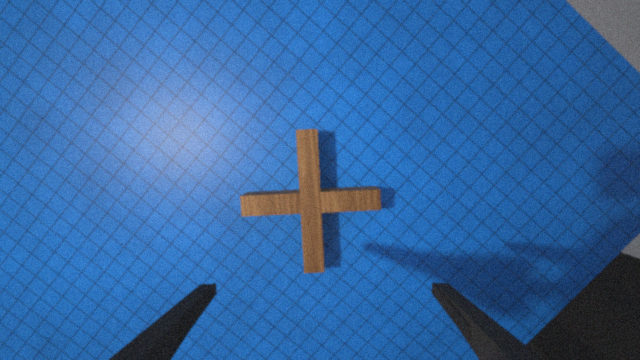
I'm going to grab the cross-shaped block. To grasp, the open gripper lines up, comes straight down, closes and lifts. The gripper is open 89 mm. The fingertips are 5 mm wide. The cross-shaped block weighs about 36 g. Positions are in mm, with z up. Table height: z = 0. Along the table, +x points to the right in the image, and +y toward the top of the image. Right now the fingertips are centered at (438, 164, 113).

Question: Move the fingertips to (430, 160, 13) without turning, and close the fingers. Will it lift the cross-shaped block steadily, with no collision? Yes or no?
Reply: Yes

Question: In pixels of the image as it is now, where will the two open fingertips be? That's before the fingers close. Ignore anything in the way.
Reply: (255, 229) and (371, 229)

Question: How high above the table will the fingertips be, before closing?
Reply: 13 mm

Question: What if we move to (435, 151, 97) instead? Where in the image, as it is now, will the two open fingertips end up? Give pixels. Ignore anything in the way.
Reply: (224, 297) and (412, 297)

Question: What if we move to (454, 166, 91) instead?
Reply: (265, 263) and (447, 262)

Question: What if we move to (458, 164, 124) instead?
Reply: (259, 303) and (497, 302)

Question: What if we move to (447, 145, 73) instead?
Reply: (260, 285) and (420, 285)

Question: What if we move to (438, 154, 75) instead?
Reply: (242, 271) and (404, 270)

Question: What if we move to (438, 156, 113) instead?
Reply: (217, 304) and (430, 304)

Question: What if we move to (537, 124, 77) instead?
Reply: (422, 325) and (585, 325)
